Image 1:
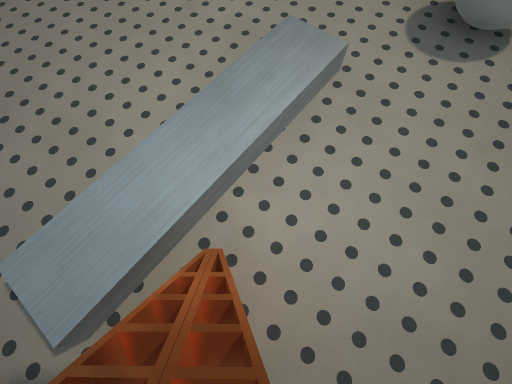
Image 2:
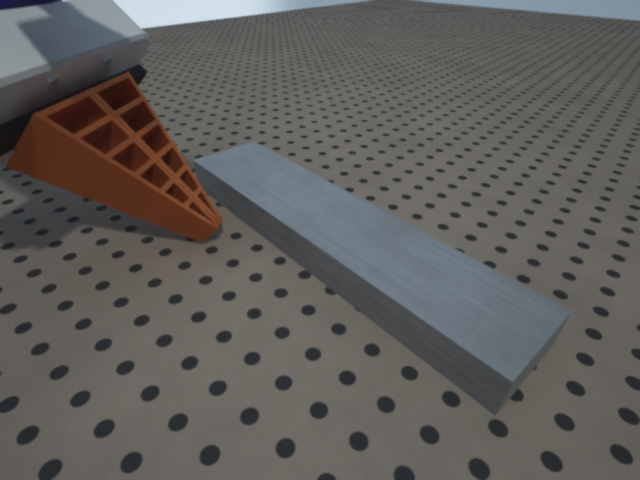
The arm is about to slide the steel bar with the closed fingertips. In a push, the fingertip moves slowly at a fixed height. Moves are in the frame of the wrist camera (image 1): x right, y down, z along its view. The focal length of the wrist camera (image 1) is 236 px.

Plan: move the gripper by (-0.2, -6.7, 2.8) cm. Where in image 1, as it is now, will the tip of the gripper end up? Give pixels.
(220, 128)

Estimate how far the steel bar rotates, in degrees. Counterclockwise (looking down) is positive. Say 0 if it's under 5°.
0
